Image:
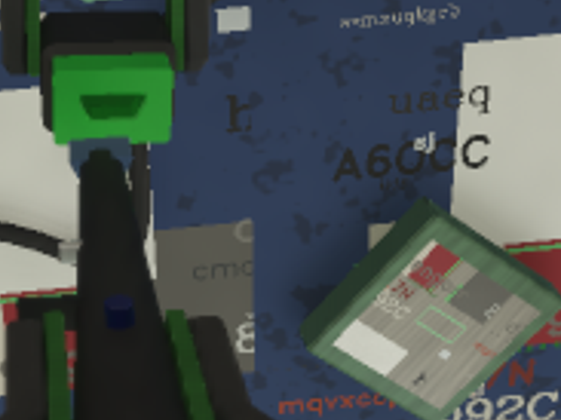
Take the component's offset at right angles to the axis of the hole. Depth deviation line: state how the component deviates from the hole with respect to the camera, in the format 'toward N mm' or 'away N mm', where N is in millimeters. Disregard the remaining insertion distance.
away 3.6 mm
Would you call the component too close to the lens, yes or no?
No
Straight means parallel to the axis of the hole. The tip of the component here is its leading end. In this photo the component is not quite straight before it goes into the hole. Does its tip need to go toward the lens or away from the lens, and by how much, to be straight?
Toward the lens, 3°
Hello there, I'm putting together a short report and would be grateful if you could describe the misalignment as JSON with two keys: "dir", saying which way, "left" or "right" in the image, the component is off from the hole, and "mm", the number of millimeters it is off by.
{"dir": "left", "mm": 3.0}
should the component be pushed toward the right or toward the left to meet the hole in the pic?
toward the right
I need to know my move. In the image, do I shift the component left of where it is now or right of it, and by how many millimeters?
Right of it, 3.0 mm
